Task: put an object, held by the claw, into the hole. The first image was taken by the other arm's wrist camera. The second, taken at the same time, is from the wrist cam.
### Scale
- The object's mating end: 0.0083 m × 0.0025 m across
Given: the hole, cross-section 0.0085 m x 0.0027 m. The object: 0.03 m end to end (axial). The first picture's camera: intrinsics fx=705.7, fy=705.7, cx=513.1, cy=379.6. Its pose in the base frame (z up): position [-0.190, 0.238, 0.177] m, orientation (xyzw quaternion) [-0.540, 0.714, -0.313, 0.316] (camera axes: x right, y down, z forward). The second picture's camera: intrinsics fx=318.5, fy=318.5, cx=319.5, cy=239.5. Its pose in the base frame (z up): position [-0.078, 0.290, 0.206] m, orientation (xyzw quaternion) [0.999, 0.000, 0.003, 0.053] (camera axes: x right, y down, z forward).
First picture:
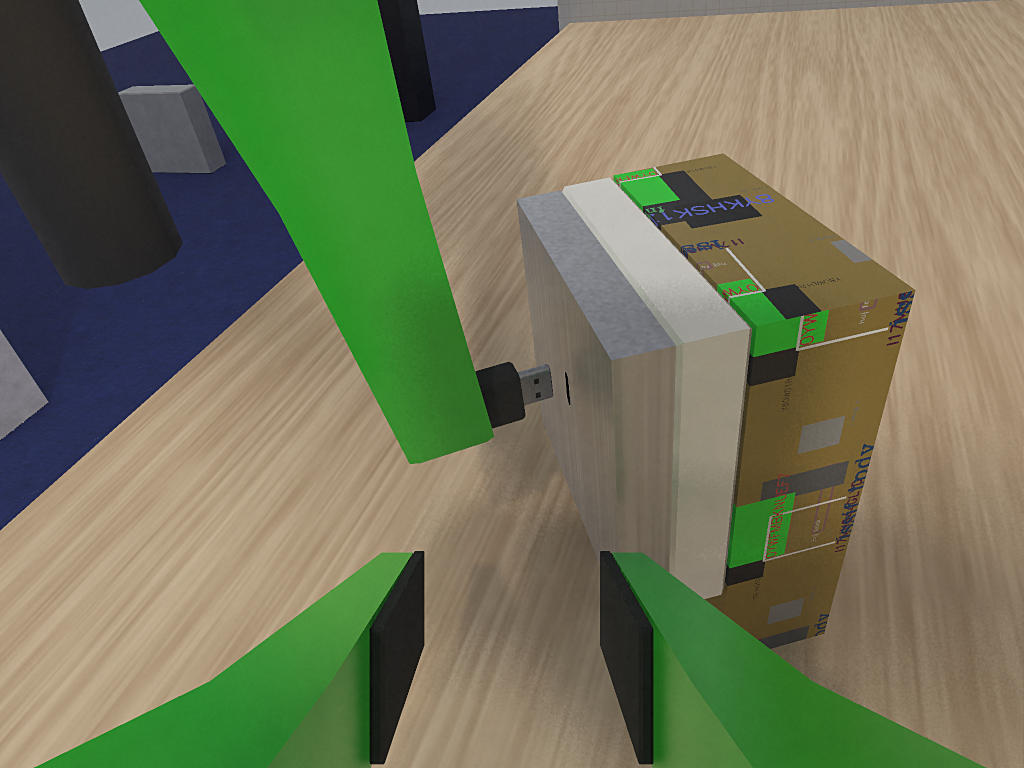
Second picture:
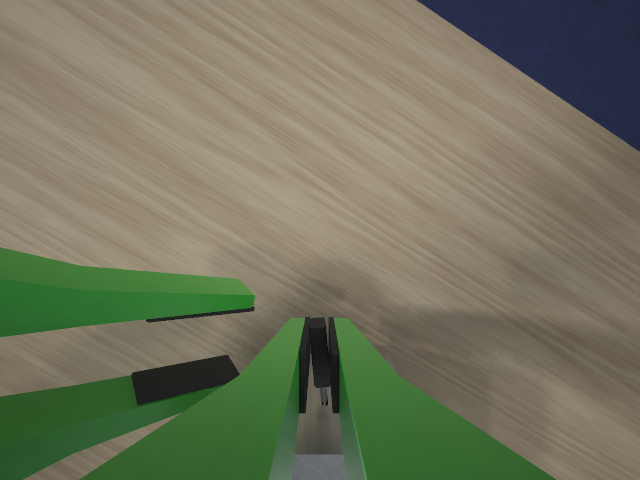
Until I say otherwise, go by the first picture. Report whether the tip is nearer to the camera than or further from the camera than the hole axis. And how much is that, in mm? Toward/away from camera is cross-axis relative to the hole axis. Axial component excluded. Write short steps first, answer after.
The first picture: tip at (550, 380), hole at (567, 388)
The second picture: tip at (324, 396), hole at (324, 399)
Let g be the gap along the axis, d the offset away from the first picture's camera, and s the offset downward in the first picture
s ≈ -2.6 mm
In the first picture it looks 3.1 mm out along the axis: 0.98 g + 0.18 d = 3.1
In the second picture it looks -0.2 mm across the axis (right is positive): 0.77 d - 0.64 s = -0.2
Solving: g = 3.6 mm, d = -2.4 mm
=> 2.4 mm nearer
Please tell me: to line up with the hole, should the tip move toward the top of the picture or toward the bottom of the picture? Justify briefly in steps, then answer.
Tip at (550, 380), hole at (567, 388)
Gap along the axis ≈ 3.6 mm
Pushed straight in, it lands at (567, 376)
Its miss has a component of 12.1 px toward the top of the picture
Scale that way ≈ 4.76 px/mm
Offset = 12.1 / 4.76 = 2.5 mm
=> Down
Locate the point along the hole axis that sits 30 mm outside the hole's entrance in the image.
(428, 421)
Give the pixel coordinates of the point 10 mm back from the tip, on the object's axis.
(504, 394)
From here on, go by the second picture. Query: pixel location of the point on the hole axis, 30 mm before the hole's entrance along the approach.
(324, 328)
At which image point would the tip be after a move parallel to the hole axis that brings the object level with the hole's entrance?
(324, 405)
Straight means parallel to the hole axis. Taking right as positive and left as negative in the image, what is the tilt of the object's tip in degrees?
5°
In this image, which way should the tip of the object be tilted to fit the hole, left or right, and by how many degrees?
Left, 5 degrees
